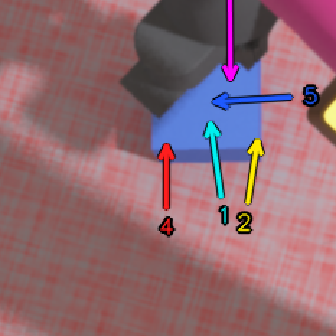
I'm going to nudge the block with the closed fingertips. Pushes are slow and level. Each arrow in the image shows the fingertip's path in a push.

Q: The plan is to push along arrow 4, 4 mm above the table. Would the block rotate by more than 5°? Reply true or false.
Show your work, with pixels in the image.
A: The push goes from (166, 207) to (166, 146).
In the image, it goes mostly up.
The center of mass is at (208, 103). Projected to the push's height, it's at (210, 109).
The push's line passes left of the center of mass.
Pushing up, left of the center of mass, turns it clockwise.
Answer: true
